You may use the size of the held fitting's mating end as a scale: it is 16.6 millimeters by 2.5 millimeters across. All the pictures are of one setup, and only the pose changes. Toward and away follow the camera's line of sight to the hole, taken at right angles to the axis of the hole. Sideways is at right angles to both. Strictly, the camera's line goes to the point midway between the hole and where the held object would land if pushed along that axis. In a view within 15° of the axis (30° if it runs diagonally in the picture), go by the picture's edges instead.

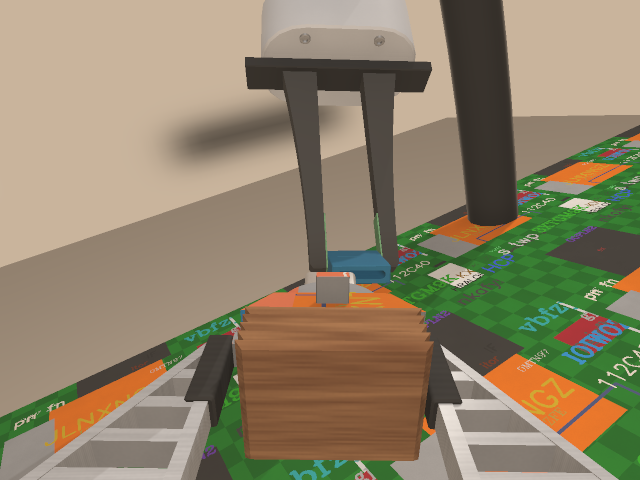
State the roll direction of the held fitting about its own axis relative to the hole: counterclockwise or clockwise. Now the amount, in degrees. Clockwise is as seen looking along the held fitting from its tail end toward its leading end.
Counterclockwise, 1 deg
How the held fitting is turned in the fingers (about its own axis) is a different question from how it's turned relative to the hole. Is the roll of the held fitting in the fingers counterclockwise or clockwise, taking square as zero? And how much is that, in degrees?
0 deg
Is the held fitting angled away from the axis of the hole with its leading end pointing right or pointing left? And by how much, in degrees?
Right, 10 deg
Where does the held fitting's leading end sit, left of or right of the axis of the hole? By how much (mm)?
Left, 9.7 mm
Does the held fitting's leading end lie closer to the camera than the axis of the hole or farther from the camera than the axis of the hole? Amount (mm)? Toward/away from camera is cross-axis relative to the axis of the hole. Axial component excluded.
Closer, 7.5 mm
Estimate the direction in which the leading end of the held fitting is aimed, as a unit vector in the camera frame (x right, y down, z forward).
[0.01, -0.41, 0.91]
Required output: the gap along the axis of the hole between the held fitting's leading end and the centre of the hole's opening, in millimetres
7.6 mm

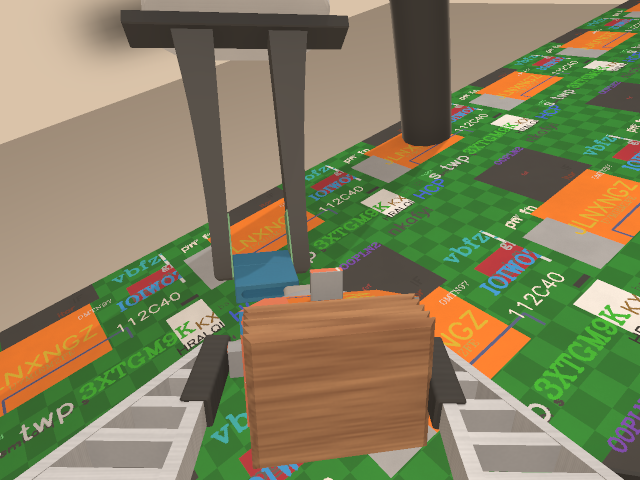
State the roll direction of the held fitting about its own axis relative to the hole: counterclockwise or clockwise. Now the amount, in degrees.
0 deg
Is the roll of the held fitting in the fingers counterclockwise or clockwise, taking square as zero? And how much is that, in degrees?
Counterclockwise, 1 deg
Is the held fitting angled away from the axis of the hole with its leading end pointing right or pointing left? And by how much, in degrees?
Right, 2 deg
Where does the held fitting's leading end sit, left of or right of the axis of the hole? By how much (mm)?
Right, 13.3 mm
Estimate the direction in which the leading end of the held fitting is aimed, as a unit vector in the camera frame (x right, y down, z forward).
[-0.16, -0.29, 0.94]
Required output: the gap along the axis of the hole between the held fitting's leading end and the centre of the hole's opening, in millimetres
0.7 mm

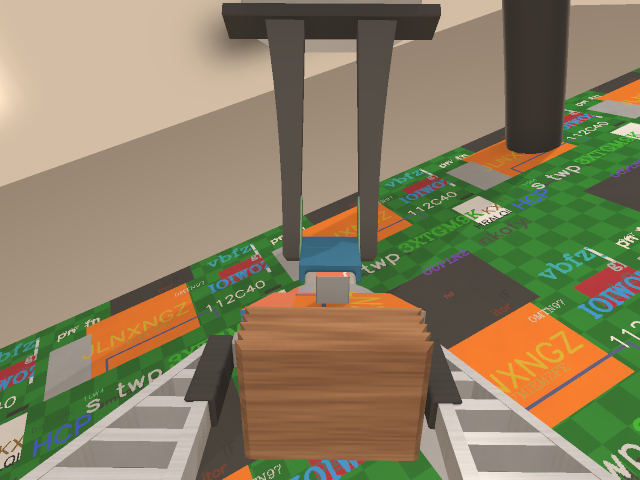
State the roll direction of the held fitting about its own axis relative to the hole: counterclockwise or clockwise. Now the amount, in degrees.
0 deg
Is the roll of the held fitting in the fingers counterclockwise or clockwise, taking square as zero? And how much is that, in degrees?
0 deg
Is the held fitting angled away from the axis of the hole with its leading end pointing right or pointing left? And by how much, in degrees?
0 deg
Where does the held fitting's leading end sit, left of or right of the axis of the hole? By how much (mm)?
0.0 mm
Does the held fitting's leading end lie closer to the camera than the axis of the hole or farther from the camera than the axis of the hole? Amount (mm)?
0.0 mm
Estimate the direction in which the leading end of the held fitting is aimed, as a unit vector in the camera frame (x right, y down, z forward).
[0.01, -0.41, 0.91]
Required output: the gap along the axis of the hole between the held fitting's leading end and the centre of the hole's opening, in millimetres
0.8 mm

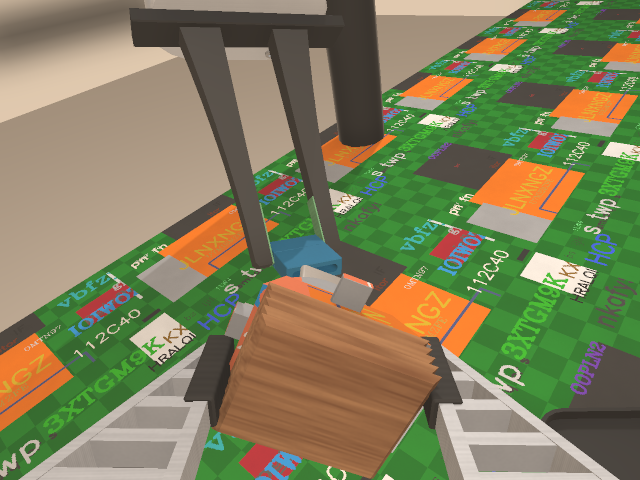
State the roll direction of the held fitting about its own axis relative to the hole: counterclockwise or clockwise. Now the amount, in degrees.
Clockwise, 23 deg
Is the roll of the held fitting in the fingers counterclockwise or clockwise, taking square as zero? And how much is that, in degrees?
Clockwise, 23 deg
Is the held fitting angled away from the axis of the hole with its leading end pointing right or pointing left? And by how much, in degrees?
Right, 20 deg
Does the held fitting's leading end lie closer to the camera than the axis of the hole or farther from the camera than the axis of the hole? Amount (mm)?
Closer, 2.0 mm
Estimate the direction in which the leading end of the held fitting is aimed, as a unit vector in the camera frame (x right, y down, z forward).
[0.01, -0.41, 0.91]
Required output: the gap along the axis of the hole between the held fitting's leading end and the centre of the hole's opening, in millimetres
7.7 mm

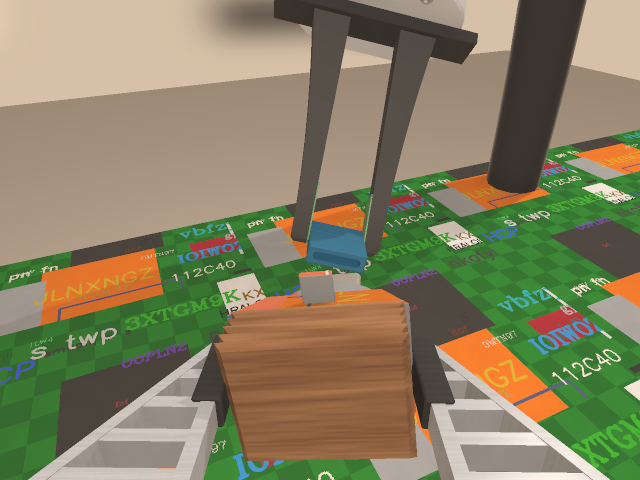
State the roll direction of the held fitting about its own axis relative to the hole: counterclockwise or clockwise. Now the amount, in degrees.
Counterclockwise, 20 deg
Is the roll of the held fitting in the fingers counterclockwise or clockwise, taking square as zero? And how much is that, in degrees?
Counterclockwise, 8 deg
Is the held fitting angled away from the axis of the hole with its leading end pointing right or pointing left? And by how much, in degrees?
Right, 5 deg
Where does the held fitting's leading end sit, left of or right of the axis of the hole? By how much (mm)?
Left, 0.5 mm
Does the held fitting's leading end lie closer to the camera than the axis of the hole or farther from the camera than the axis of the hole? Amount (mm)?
Farther, 1.7 mm
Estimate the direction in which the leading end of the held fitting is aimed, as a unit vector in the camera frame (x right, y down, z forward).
[0.09, -0.39, 0.92]
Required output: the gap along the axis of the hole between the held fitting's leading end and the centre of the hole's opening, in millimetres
9.7 mm

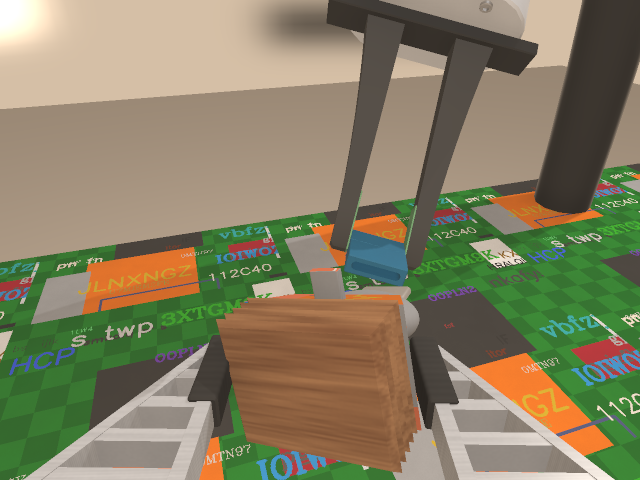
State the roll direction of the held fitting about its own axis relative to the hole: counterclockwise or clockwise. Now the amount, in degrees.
Counterclockwise, 27 deg
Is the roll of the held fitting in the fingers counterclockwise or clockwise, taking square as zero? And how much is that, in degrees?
Counterclockwise, 12 deg
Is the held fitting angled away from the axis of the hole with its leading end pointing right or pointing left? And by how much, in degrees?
Right, 20 deg
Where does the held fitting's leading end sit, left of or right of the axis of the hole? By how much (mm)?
Right, 3.6 mm
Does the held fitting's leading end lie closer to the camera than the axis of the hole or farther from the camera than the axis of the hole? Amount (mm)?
Farther, 3.3 mm
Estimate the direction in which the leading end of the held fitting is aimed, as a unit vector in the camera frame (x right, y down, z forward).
[0.44, -0.29, 0.85]
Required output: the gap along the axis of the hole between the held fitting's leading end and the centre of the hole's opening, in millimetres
7.2 mm

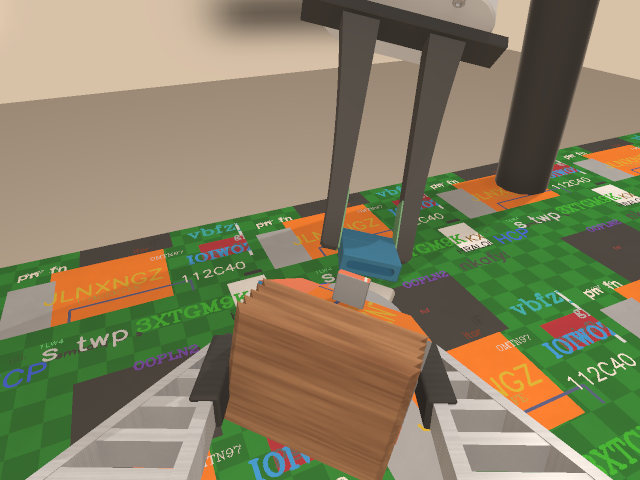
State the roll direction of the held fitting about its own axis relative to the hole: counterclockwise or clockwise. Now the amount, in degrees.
Counterclockwise, 2 deg
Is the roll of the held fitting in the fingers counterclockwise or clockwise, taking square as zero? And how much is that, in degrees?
Clockwise, 11 deg
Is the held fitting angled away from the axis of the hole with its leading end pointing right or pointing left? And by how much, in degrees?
Right, 17 deg
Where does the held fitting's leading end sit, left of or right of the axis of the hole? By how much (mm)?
Left, 0.8 mm
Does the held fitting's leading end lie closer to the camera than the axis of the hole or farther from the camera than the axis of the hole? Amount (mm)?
Farther, 1.7 mm
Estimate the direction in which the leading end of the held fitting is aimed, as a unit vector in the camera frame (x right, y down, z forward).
[0.33, -0.32, 0.89]
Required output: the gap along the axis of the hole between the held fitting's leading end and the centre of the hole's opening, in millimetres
8.2 mm

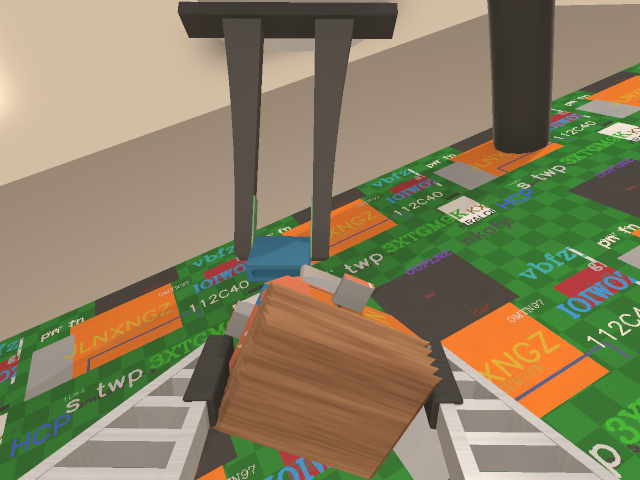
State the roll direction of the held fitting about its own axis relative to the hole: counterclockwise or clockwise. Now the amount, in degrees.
Clockwise, 24 deg
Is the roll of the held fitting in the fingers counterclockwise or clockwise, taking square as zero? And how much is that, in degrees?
Clockwise, 24 deg
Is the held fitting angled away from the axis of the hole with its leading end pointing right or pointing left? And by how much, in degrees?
0 deg
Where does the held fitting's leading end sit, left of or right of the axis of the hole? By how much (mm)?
Right, 15.5 mm
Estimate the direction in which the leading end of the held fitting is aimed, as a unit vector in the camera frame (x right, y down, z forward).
[0.01, -0.41, 0.91]
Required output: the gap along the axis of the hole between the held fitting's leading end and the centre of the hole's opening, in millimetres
0.1 mm
